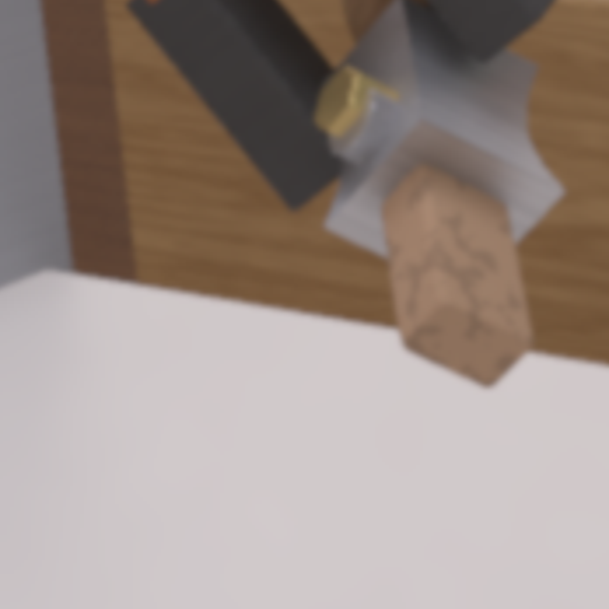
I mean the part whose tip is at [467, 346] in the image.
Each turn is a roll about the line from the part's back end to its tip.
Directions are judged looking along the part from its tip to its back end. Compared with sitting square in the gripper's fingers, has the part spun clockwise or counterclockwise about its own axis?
counterclockwise
